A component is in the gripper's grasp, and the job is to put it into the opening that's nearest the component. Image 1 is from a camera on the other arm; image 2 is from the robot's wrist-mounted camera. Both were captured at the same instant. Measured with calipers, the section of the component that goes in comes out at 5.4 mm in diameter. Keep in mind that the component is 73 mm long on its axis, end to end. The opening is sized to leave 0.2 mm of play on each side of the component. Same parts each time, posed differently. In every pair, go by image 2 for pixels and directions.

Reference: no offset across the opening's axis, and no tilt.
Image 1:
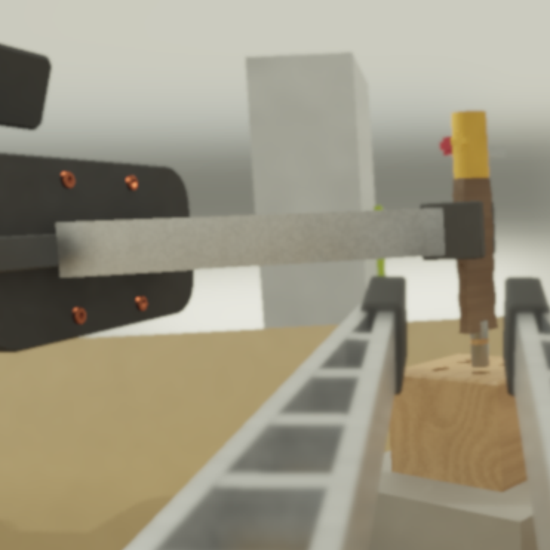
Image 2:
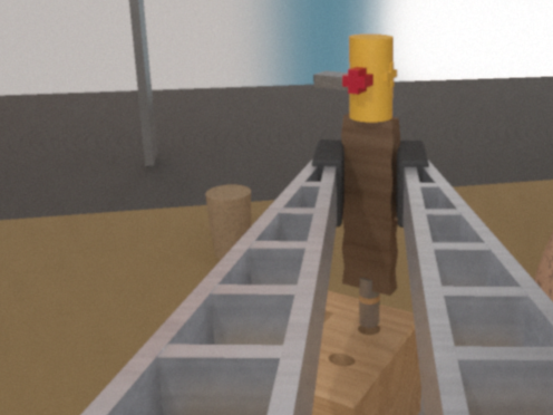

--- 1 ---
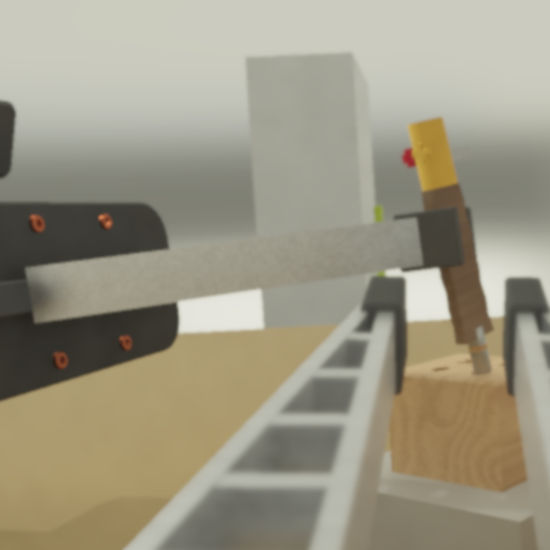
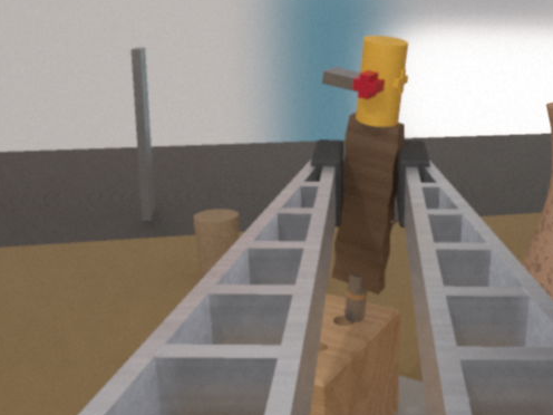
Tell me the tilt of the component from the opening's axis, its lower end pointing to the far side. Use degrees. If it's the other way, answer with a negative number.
10
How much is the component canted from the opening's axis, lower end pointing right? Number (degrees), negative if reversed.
-5
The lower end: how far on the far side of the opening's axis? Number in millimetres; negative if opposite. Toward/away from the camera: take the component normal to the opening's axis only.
1

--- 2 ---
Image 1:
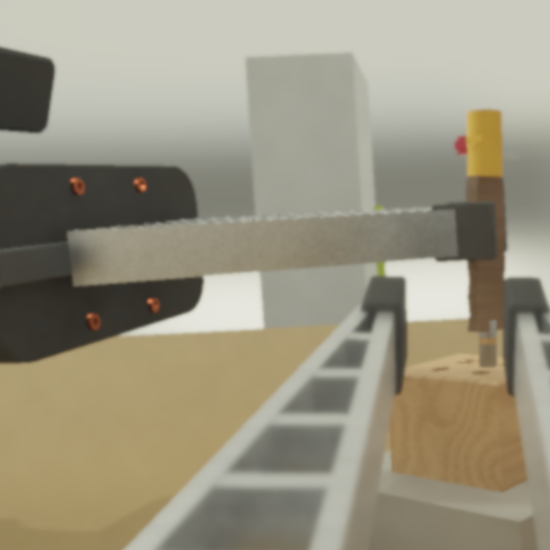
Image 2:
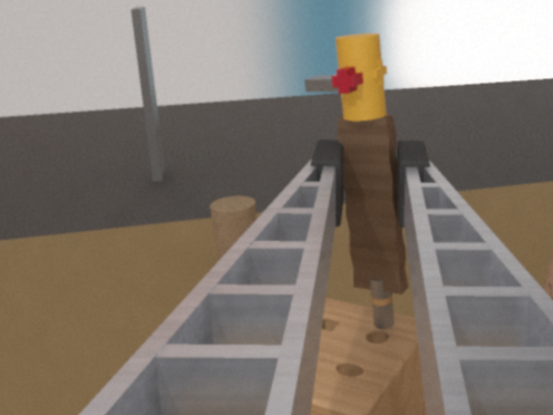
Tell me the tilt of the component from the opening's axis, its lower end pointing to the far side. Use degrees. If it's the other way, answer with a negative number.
-1
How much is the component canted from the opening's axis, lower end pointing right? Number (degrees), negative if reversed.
3
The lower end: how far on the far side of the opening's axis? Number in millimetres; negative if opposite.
3

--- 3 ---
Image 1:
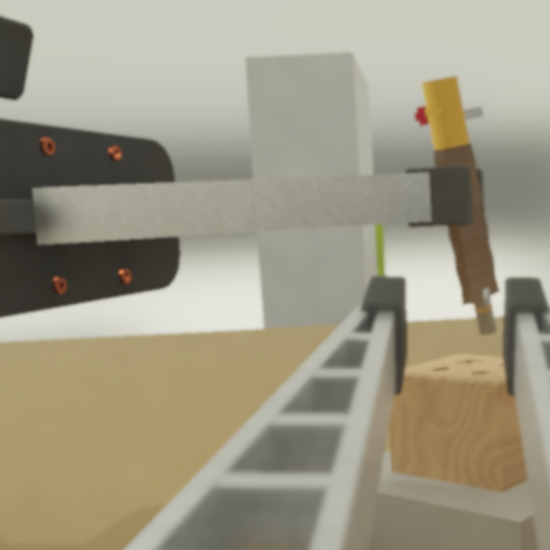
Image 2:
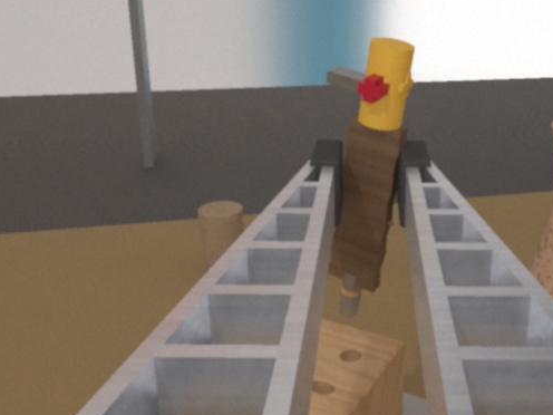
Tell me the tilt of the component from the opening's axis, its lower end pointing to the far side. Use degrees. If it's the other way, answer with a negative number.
7
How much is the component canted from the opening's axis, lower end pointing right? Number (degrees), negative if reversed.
-8
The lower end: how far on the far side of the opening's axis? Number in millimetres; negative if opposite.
3

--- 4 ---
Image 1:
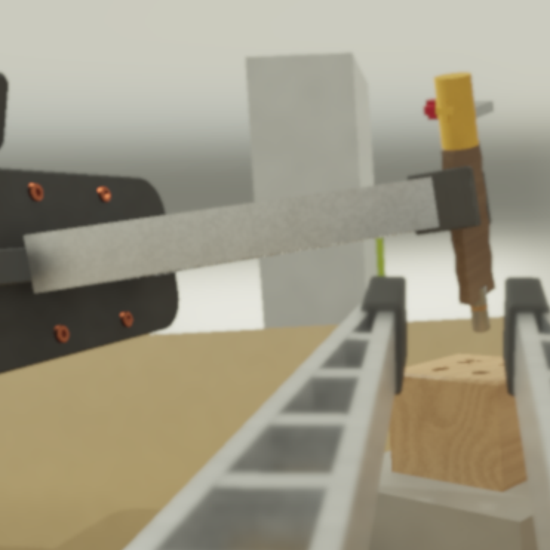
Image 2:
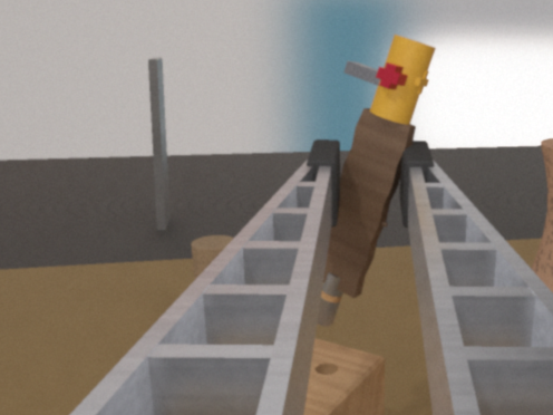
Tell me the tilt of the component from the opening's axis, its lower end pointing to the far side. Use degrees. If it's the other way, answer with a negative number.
2
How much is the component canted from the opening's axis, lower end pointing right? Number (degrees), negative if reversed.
-17
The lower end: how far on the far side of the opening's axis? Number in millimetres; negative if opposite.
1
